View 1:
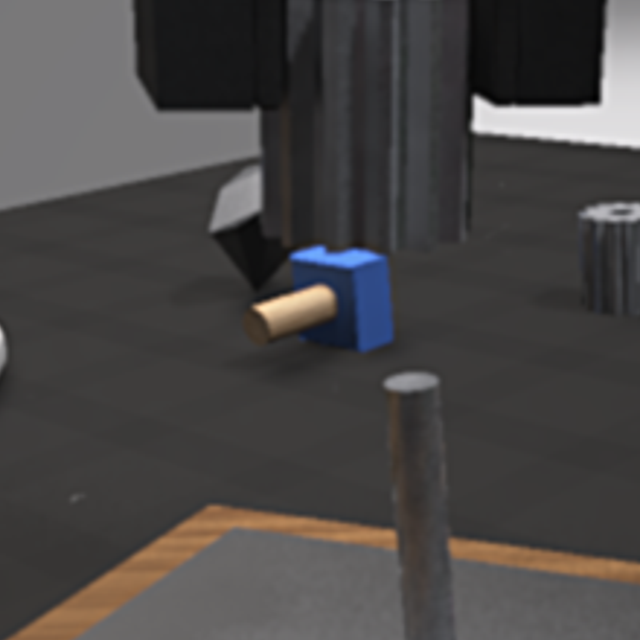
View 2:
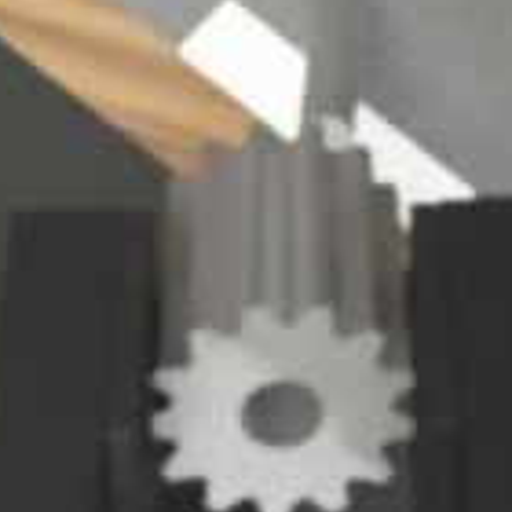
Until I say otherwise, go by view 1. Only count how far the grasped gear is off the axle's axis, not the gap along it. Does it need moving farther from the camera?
No.

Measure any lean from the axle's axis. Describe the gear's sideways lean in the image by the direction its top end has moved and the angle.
Right, 5°

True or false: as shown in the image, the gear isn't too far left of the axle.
False

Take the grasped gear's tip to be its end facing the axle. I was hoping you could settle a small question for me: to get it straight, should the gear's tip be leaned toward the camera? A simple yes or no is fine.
Yes

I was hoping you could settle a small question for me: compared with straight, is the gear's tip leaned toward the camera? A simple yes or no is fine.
No

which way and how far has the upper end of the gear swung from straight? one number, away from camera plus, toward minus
-2°
